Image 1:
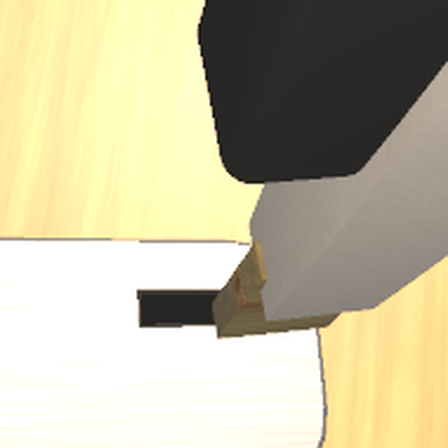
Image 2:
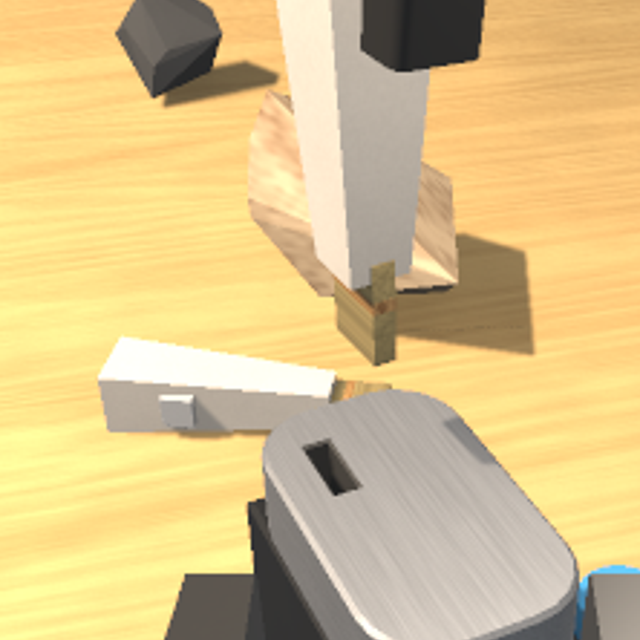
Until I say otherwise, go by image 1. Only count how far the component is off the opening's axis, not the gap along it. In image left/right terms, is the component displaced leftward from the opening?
No

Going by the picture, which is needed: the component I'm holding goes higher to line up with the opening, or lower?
higher

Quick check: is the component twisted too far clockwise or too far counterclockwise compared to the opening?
counterclockwise
